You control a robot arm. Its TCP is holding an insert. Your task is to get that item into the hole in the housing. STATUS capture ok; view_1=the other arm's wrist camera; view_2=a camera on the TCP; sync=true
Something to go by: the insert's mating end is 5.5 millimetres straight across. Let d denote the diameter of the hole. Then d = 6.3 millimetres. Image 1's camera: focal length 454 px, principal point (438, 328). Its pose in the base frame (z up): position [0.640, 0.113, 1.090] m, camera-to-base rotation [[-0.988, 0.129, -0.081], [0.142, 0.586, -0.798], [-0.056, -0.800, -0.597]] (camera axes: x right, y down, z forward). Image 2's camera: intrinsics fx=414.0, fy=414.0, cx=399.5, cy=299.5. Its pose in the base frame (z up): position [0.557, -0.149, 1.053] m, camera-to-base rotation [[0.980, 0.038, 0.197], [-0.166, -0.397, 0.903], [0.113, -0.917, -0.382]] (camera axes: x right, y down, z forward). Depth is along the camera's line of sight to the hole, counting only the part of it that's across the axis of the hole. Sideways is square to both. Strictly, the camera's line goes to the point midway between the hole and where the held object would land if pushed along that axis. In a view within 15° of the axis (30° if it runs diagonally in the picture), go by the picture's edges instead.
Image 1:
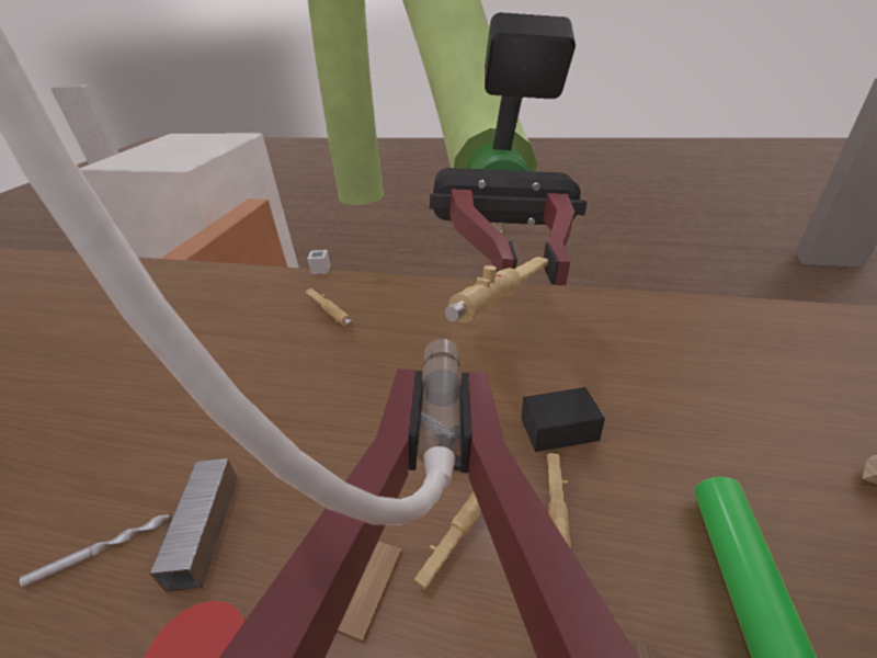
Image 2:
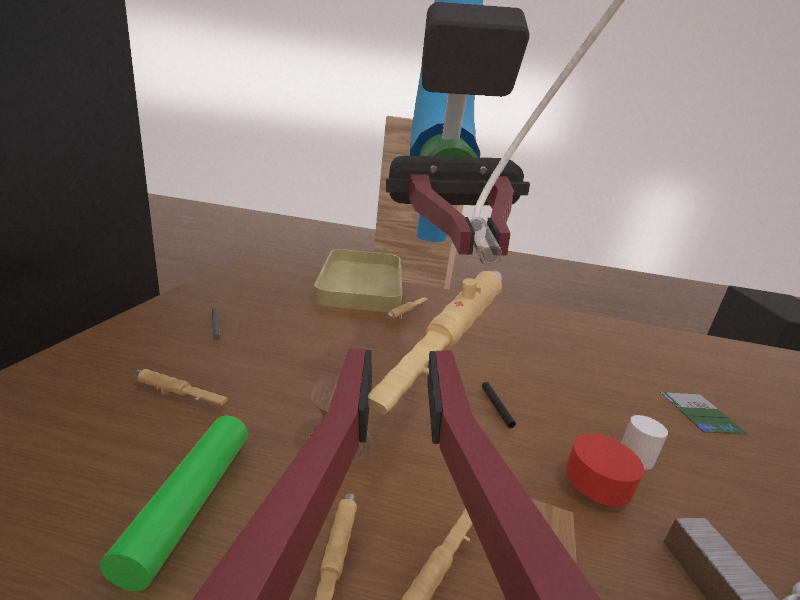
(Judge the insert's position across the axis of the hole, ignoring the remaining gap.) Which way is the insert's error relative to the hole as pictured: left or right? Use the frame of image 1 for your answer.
Right
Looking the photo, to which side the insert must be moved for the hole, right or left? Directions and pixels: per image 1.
Left
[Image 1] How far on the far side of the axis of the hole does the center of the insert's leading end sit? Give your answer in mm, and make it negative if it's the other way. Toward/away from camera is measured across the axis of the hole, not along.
-0.6
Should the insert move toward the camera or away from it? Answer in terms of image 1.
away
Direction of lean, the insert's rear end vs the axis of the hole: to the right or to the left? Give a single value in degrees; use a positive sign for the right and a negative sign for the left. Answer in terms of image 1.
33
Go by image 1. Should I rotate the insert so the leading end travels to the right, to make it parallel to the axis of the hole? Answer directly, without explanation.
yes
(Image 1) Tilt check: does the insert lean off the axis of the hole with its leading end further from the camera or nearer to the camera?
nearer
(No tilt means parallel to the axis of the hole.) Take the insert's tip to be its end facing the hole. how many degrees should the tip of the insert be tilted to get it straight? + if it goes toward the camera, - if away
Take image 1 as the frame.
-6°
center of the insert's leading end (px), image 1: (451, 314)
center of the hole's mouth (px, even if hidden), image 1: (442, 352)
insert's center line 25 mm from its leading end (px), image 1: (487, 293)
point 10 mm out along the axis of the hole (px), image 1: (442, 334)
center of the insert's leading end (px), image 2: (495, 276)
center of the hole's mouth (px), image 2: (491, 255)
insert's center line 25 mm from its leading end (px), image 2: (466, 307)
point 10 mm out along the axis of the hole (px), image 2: (495, 265)
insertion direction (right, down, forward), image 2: [0.00, -0.48, 0.88]
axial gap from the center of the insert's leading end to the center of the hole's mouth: 22.2 mm
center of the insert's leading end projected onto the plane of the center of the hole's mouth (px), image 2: (484, 254)
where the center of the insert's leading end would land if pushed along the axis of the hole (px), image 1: (451, 351)
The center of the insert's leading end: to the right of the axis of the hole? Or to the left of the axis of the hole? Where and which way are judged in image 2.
left
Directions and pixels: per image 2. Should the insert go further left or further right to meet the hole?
right
